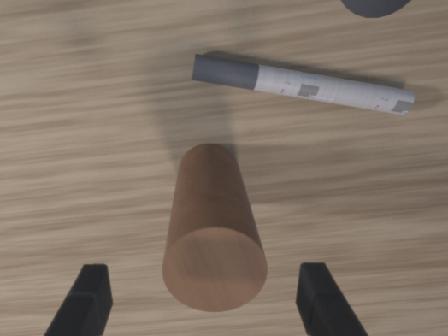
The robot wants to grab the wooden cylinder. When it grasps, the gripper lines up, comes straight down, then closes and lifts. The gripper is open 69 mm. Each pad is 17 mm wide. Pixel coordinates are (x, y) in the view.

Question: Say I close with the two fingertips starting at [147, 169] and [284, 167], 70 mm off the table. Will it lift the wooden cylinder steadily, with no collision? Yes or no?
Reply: No
